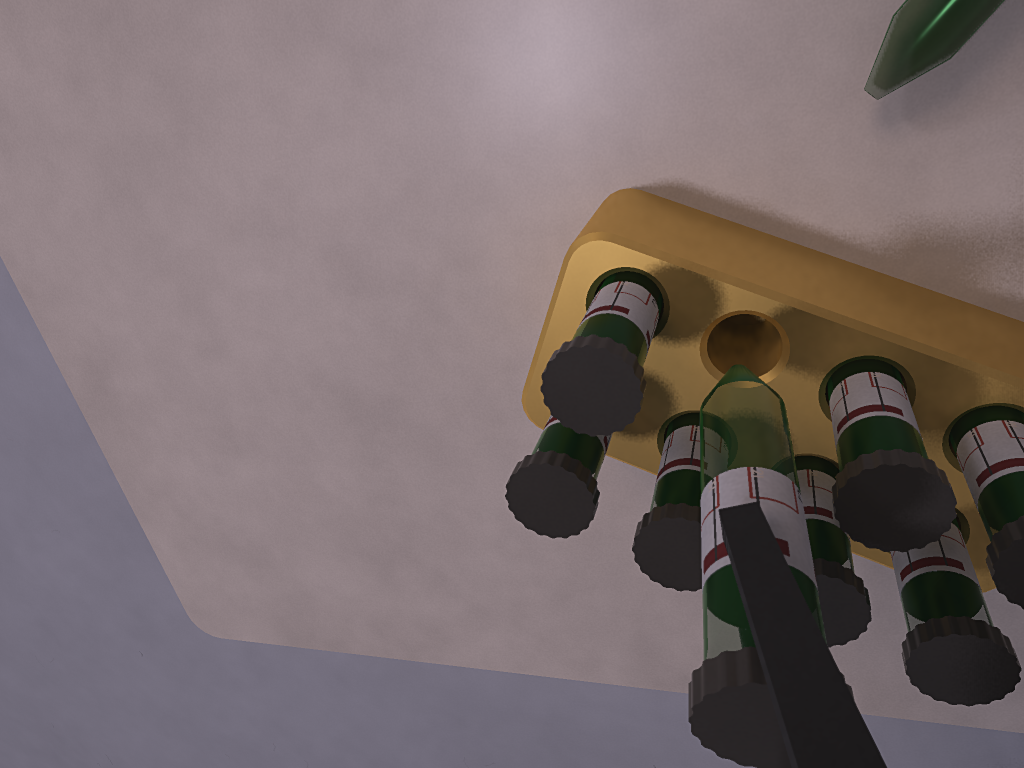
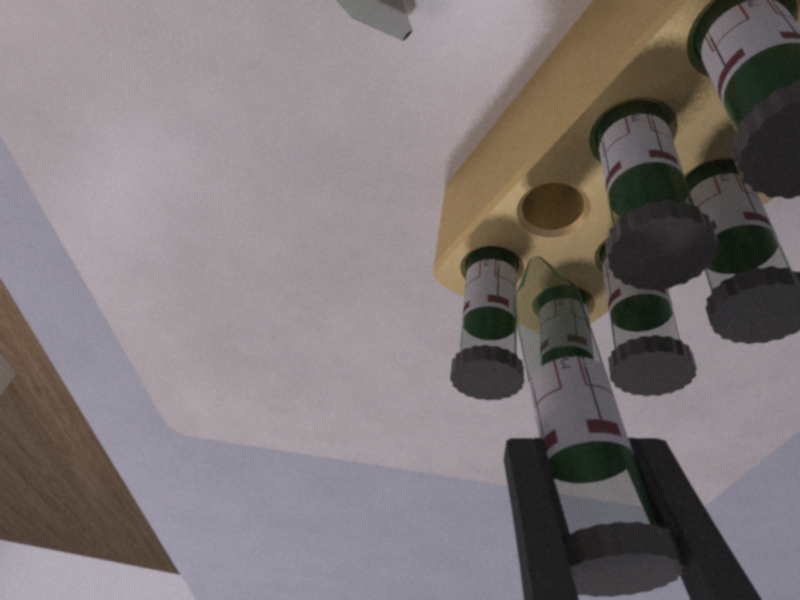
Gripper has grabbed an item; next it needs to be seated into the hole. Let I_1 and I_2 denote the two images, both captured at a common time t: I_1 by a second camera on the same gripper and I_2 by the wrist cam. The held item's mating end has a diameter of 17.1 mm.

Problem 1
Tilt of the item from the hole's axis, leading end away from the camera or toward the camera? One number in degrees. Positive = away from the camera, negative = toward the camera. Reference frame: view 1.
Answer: -7

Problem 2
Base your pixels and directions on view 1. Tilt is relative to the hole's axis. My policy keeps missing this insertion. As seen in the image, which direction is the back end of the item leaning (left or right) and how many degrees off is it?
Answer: Right, 5 degrees

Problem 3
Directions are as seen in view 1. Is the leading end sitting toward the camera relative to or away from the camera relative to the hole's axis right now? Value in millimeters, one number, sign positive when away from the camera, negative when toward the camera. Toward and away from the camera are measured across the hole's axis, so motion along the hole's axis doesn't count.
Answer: -5.4

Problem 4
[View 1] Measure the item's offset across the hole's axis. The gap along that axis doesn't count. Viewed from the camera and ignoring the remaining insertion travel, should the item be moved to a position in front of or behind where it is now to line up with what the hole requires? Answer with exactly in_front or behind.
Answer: behind

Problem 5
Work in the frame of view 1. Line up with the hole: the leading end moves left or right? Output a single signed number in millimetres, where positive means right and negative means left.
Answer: 0.9

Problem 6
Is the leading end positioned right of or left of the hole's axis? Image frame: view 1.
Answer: Left
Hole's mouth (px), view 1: (743, 350)
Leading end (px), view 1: (738, 372)
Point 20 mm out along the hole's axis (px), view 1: (741, 387)
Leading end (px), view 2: (535, 261)
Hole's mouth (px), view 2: (552, 210)
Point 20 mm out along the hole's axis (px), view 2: (555, 256)
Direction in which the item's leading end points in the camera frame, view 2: [0.00, -0.71, 0.71]
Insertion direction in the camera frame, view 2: [0.14, -0.75, 0.65]
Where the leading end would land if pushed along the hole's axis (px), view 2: (534, 209)
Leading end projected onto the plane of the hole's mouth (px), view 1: (741, 330)

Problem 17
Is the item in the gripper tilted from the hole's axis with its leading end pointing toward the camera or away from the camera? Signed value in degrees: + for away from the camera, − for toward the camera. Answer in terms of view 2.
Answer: 2

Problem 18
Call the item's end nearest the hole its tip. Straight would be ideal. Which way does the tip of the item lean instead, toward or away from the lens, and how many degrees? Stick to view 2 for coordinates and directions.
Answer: Away from the lens, 2°
